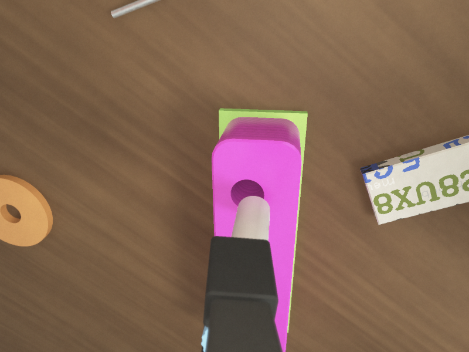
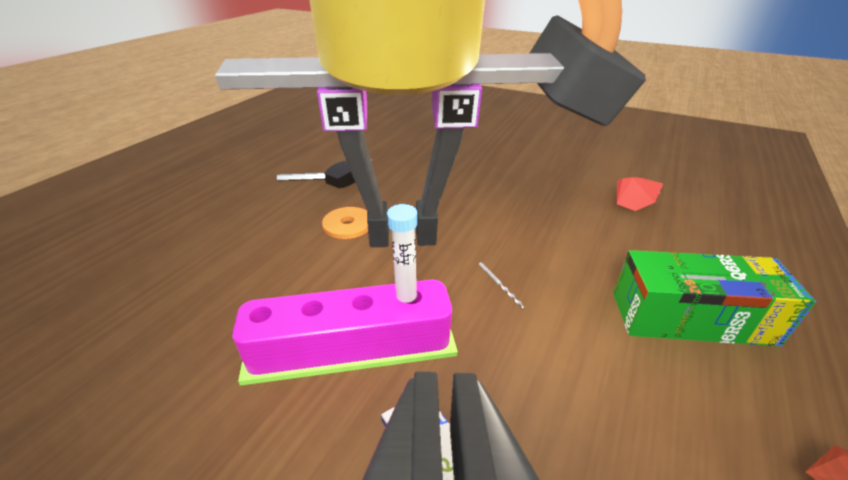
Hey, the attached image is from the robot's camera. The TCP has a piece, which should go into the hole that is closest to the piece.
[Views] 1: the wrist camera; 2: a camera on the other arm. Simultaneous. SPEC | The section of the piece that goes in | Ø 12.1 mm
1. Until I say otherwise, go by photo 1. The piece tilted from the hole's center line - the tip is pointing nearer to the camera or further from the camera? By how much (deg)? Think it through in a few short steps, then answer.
If it were straight, the piece would be seen about 31° from end-on
It's seen about 32° from end-on
Its tail end leans 32 - 31 = 1° further from the camera, so its tip points nearer to the camera
Answer: 1° nearer

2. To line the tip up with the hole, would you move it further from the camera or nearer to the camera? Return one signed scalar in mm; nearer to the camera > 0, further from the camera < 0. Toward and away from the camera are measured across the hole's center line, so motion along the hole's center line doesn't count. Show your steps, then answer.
Photo 1: tip at (254, 208), hole at (247, 194)
Photo 2: tip at (406, 295), hole at (411, 296)
Let g be the gap along the axis, d the offset away from photo 1's camera, and s the offset to the right in photo 1
s ≈ 3.6 mm
In photo 1 it looks 4.5 mm out along the axis: 0.48 g + 0.87 d - 0.02 s = 4.5
In photo 2 it looks 0.6 mm out along the axis: 0.72 g + 0.02 d - 0.69 s = 0.6
Solving: g = 4.2 mm, d = 2.9 mm
Answer: 2.9

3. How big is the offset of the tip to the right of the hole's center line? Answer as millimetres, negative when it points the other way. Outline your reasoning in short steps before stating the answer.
Tip at (254, 208), hole at (247, 194)
Gap along the axis ≈ 4.1 mm
Pushed straight in, it lands at (255, 203)
Its miss has a component of 9.3 px to the right
Scale that way ≈ 2.61 px/mm
Offset = 9.3 / 2.61 = 3.6 mm
Answer: 3.6
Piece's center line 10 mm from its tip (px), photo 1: (251, 223)
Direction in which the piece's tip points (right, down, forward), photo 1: [0.13, -0.44, 0.89]
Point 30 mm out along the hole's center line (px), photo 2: (410, 257)
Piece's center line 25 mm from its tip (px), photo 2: (404, 263)
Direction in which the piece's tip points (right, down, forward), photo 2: [0.03, 0.78, 0.62]
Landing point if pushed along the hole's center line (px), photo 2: (406, 300)
